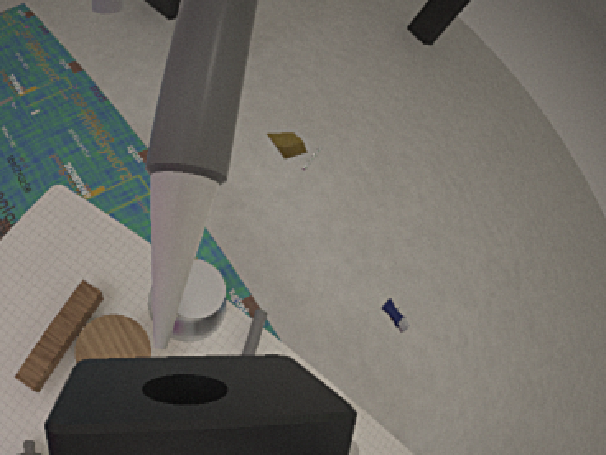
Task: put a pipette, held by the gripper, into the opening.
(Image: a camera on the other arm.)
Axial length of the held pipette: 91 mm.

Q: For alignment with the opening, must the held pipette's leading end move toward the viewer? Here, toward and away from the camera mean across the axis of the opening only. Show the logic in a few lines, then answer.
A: Tip at [160, 347], opening at [185, 387]
Gap along the axis ≈ 7.2 mm
Pushed straight in, it lands at [160, 391]
Its miss has a component of 3.0 px toward the viewer
Scale that way ≈ 2.2 px/mm
Offset = 3.0 / 2.2 = 1.4 mm
=> No
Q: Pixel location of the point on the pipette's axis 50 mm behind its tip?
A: [209, 47]
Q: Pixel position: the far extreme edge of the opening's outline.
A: [183, 374]
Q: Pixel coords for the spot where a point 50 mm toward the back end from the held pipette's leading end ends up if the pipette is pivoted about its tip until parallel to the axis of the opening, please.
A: [168, 39]
